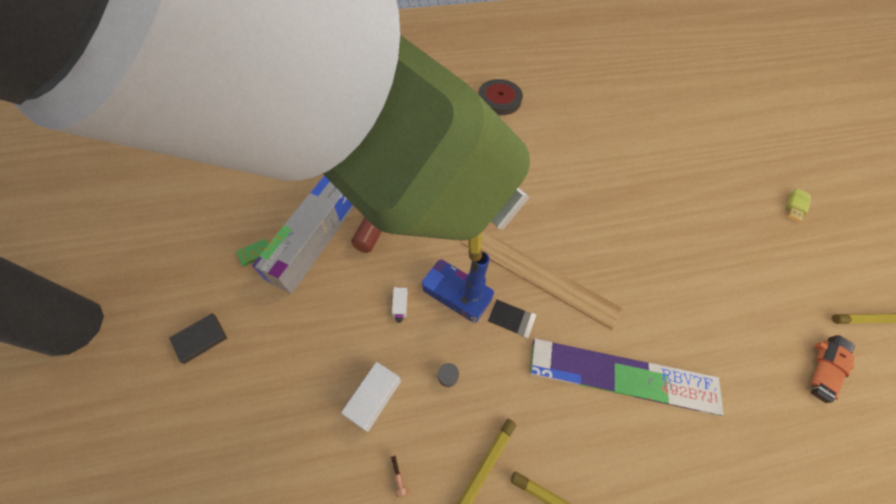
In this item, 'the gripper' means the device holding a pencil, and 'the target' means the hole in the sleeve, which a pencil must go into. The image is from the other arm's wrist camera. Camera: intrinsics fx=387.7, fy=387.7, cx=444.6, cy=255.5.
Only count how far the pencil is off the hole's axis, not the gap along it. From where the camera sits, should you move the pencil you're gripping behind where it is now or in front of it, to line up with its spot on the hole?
Behind

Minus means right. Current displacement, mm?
4.6 mm

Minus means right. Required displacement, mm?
-4.6 mm

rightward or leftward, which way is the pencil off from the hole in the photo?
leftward

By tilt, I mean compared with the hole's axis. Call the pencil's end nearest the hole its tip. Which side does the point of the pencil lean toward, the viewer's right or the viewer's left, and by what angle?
The viewer's right, 6°
